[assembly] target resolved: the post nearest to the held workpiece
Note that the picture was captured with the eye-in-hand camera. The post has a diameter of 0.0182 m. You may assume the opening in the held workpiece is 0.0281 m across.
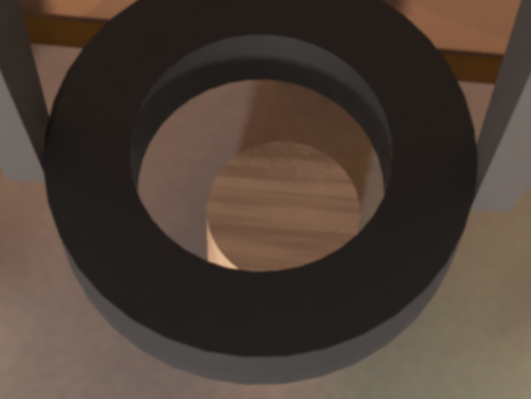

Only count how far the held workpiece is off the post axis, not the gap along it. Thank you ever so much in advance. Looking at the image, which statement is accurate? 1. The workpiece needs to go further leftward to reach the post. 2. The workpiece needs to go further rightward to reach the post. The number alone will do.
2
